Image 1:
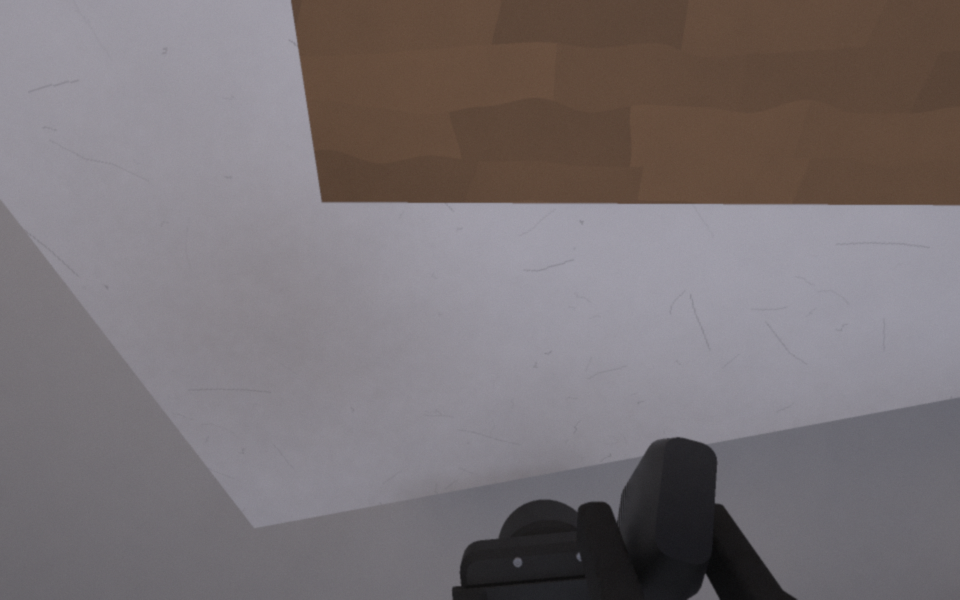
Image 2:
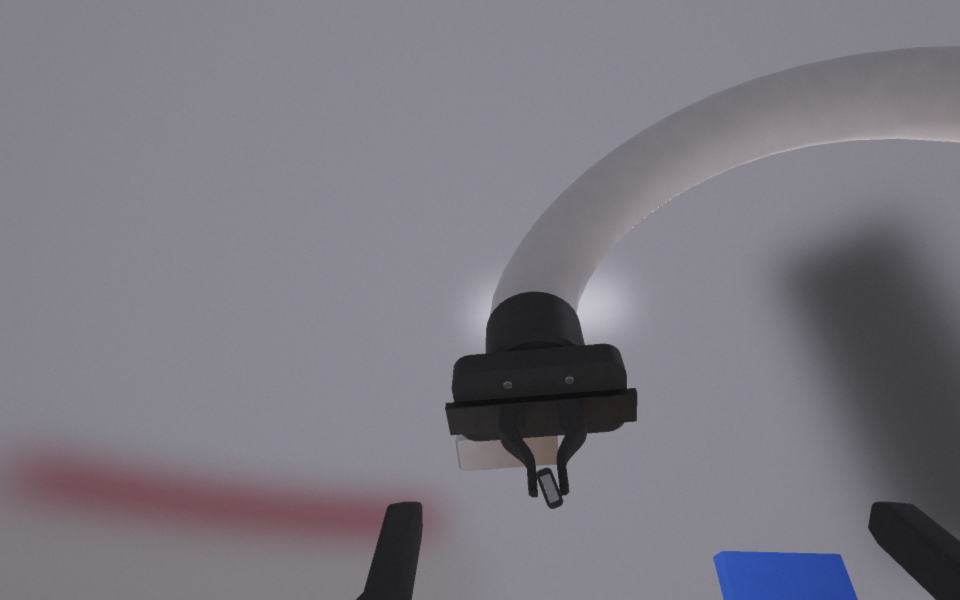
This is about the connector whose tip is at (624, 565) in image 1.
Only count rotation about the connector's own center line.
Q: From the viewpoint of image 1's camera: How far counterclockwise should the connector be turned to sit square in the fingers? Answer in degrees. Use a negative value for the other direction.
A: +17
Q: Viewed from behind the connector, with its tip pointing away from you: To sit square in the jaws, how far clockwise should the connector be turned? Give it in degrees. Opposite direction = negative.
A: -17
